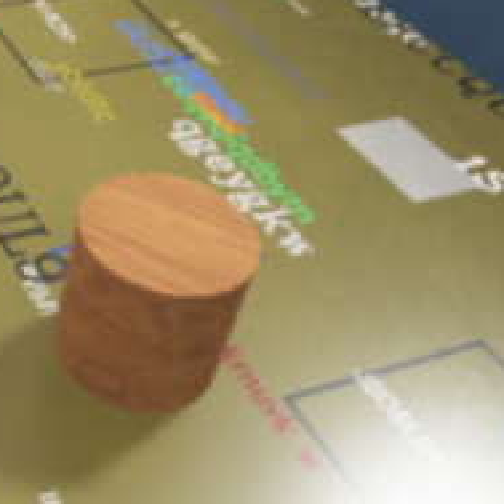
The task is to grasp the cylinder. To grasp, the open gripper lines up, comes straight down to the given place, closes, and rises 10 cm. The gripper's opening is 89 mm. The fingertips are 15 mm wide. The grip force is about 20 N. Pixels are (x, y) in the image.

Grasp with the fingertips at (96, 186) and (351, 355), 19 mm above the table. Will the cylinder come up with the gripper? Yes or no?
No
